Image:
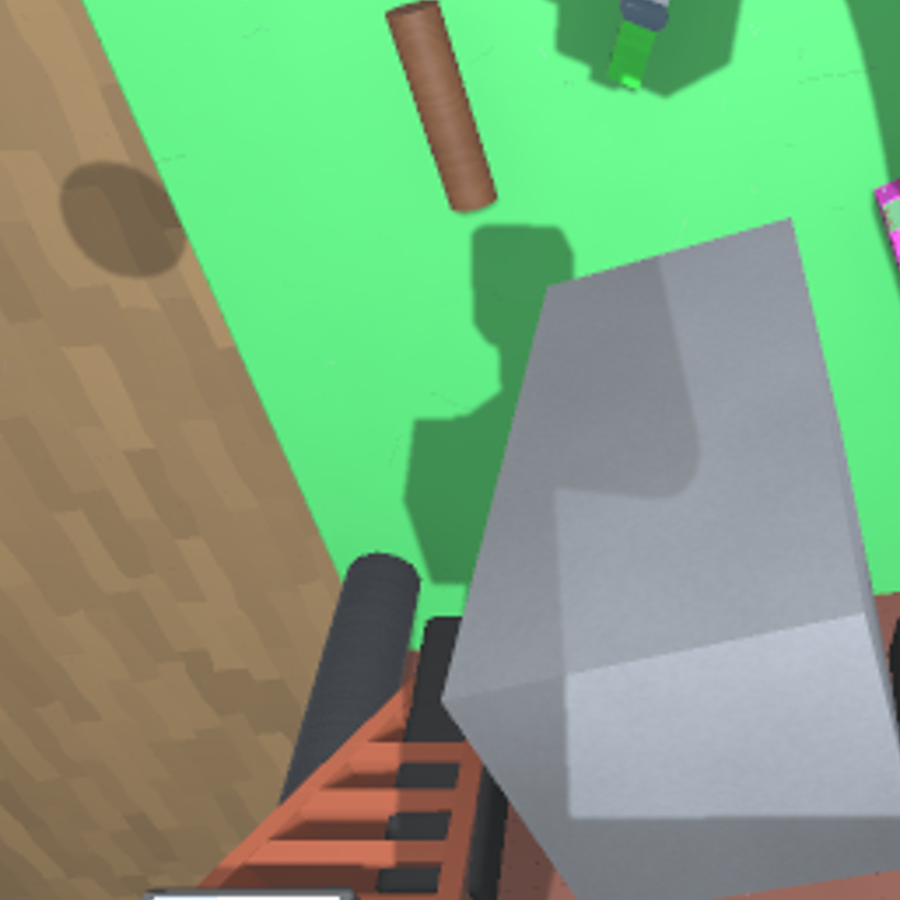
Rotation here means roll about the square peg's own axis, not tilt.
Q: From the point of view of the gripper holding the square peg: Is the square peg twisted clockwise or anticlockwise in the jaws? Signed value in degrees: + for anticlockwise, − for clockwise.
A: 16
